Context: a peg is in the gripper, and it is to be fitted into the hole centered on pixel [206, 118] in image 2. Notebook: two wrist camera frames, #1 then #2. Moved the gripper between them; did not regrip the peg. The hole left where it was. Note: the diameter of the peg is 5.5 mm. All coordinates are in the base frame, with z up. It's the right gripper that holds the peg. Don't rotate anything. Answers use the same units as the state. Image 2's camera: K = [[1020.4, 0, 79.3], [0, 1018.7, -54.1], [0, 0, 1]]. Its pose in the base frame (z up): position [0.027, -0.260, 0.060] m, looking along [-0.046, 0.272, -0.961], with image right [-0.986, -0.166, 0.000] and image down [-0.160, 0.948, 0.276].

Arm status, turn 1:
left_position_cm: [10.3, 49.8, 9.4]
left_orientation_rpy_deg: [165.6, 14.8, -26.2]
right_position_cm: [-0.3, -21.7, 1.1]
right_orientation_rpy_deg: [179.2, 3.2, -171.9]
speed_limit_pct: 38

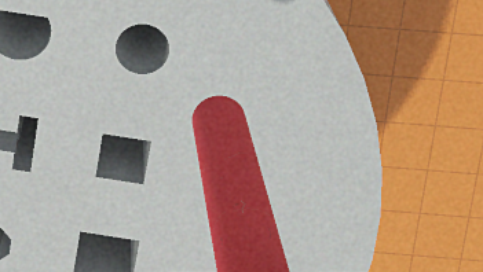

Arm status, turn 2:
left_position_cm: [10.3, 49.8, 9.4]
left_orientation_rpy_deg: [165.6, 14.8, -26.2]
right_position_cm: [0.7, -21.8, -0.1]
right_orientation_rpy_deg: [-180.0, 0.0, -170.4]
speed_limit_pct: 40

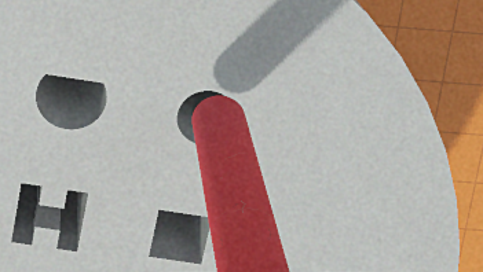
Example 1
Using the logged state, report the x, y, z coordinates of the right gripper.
[0.7, -21.8, -0.1]

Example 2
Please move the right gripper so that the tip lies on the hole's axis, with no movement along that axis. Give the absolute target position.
[0.7, -21.5, -0.1]

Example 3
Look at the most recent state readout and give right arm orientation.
[-180.0, 0.0, -170.4]
